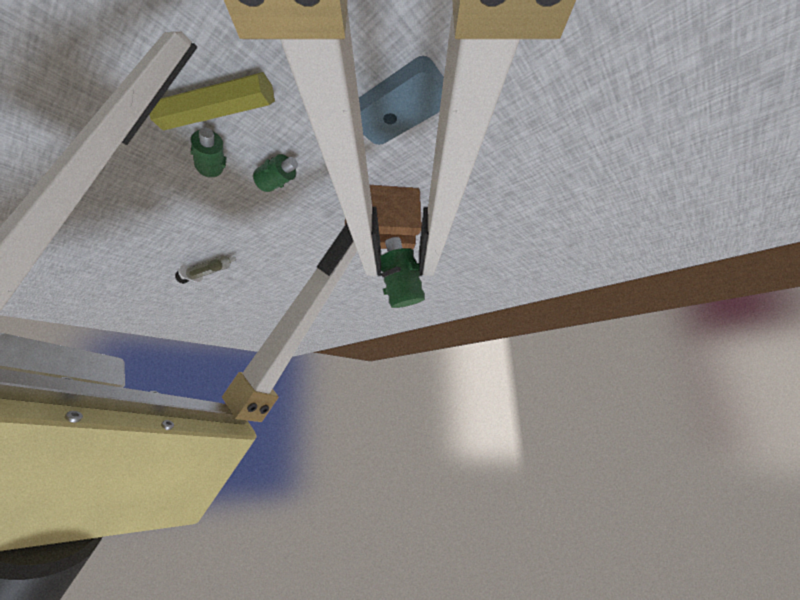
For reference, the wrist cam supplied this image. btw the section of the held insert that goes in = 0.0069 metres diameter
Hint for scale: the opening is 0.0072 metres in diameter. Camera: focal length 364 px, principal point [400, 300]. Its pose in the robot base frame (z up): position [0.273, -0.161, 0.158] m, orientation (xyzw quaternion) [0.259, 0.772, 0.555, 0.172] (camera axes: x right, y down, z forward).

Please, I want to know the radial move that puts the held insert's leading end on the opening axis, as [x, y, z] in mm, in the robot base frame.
[0.8, 0.7, 0.0]

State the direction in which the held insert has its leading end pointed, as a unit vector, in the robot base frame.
[0.09, -0.24, -0.97]

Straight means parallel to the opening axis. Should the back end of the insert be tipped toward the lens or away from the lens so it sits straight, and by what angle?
Toward the lens, 8°

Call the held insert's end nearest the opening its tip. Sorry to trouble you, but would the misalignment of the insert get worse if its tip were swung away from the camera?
No

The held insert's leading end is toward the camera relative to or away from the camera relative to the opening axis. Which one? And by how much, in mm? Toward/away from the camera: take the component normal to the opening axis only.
Toward, 1 mm

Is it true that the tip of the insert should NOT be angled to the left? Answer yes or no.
yes

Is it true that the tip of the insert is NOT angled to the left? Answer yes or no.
no

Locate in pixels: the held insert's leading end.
[392, 240]

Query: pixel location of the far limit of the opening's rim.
[390, 124]

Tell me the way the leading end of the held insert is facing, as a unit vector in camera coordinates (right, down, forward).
[-0.23, -0.96, 0.18]

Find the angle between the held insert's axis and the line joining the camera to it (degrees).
70 degrees

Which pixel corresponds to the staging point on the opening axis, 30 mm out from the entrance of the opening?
[390, 167]

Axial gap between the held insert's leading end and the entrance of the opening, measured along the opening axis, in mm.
70 mm

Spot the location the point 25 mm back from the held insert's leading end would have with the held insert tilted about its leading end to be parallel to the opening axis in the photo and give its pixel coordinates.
[393, 293]

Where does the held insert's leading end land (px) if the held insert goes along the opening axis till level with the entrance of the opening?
[390, 117]
